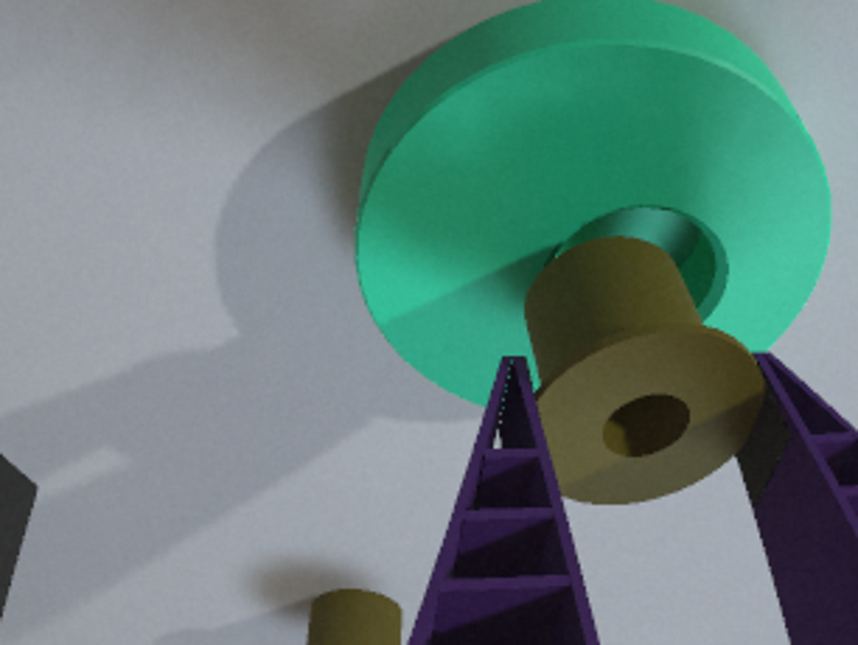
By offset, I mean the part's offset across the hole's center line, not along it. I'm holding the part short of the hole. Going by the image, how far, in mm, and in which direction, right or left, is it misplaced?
6.3 mm, left
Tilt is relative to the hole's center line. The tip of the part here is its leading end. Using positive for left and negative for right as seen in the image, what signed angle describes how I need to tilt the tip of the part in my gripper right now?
-7°
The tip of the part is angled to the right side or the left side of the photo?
It is angled to the left side.
